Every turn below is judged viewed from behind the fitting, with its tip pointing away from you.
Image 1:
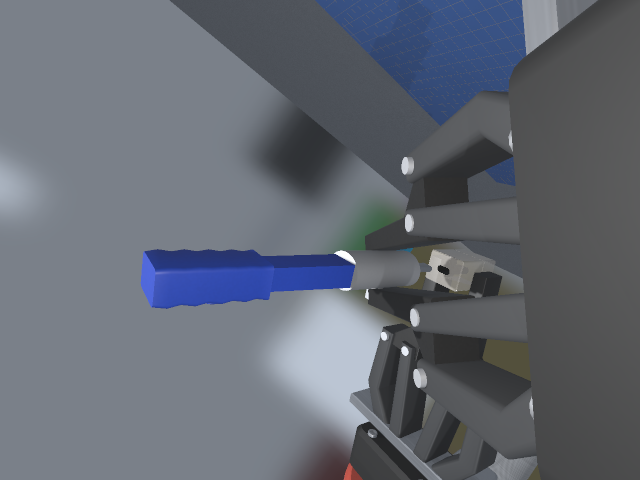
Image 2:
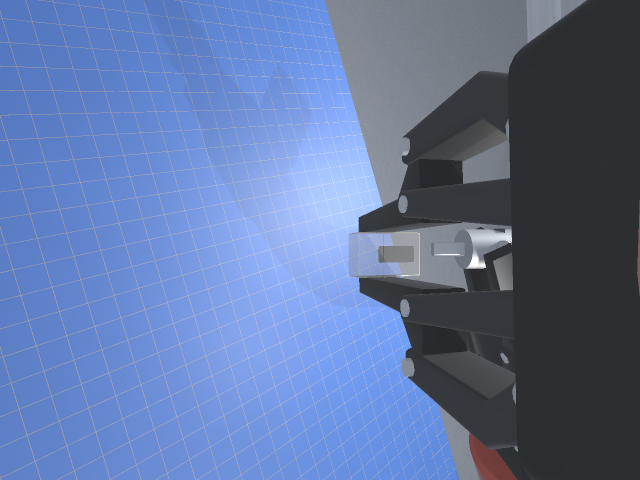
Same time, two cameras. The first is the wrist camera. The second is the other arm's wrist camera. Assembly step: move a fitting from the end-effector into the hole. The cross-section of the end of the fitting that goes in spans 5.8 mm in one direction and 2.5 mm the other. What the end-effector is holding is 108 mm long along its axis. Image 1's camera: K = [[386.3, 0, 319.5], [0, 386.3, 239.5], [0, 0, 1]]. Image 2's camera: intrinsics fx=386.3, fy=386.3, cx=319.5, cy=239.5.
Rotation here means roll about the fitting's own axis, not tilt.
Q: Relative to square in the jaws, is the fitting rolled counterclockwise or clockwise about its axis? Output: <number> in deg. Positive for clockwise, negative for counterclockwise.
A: 22.6
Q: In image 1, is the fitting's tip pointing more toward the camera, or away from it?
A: Away
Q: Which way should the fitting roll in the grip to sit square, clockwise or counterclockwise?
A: Counterclockwise
